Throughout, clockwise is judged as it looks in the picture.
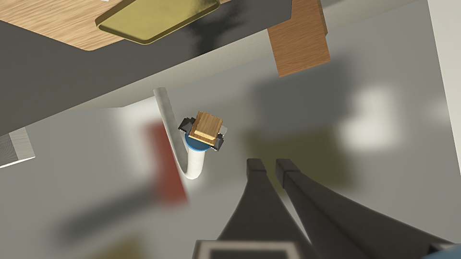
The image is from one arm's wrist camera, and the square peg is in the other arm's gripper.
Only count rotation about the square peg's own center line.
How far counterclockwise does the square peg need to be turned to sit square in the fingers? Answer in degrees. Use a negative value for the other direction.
-9

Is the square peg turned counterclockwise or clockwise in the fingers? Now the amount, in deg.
9° counterclockwise

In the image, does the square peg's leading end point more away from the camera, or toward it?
toward
